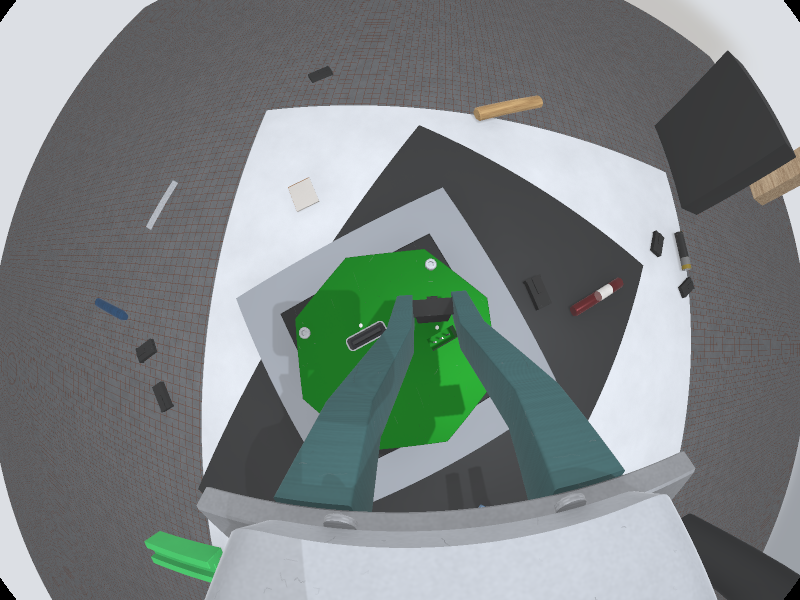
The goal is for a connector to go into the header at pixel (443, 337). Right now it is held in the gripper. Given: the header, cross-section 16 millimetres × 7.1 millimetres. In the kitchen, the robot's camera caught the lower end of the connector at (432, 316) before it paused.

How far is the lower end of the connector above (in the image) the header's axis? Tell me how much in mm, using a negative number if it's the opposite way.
11

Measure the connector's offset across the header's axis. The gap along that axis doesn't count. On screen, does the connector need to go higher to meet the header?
No

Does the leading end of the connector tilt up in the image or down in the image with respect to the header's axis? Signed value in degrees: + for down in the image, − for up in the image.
1

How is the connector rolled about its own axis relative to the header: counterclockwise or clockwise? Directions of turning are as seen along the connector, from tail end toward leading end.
Clockwise

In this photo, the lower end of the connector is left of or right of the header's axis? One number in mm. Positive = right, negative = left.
-6

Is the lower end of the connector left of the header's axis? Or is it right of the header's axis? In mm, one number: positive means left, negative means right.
6

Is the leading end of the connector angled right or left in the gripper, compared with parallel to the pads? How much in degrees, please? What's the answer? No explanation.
0°

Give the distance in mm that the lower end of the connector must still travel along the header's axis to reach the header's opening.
Hard to tell from nearly end-on: roughly 0 to 8 mm. A side view would help.

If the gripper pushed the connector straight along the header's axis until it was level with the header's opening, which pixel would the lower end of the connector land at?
(431, 316)

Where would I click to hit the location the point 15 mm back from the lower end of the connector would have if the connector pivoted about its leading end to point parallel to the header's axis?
(435, 312)
